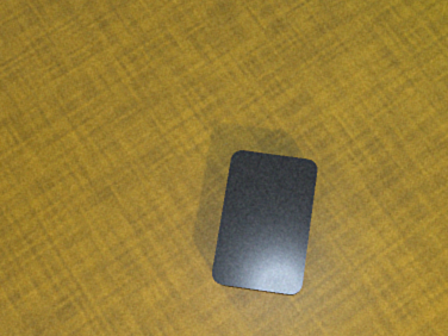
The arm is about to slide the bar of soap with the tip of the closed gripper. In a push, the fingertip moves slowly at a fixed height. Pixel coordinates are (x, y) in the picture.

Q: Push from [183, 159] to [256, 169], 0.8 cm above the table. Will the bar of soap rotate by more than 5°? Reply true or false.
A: true
